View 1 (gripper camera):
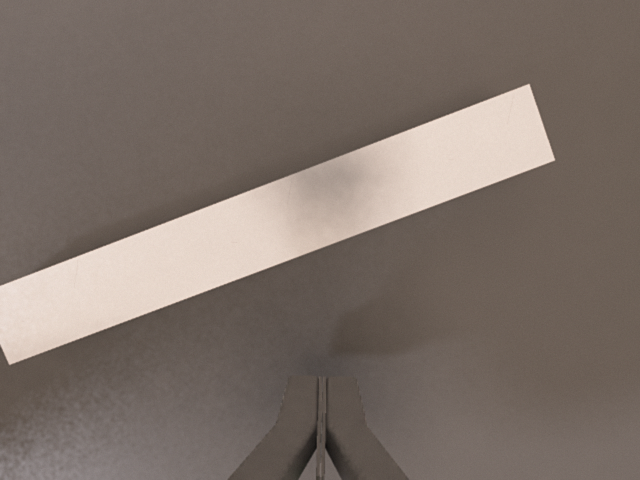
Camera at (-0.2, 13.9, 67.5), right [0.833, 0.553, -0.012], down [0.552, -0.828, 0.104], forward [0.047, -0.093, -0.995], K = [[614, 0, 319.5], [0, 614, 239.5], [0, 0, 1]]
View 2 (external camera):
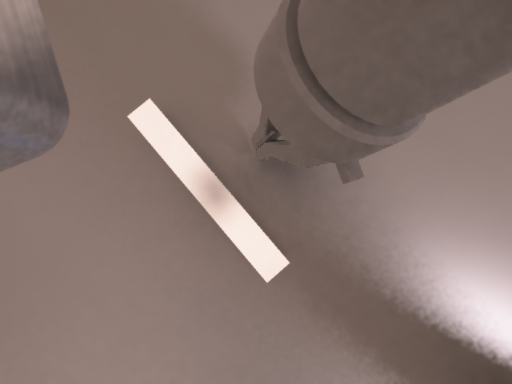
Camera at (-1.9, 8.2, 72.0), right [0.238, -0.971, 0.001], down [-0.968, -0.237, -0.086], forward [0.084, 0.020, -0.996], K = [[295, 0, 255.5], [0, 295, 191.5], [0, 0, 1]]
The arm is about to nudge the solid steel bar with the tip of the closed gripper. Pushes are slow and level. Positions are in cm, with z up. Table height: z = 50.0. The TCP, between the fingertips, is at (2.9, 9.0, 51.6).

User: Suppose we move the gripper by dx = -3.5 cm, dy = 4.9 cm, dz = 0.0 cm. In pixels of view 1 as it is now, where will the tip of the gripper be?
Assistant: (314, 164)

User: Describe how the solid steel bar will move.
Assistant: It slides, and turns counterclockwise by about 15° (seen from above).
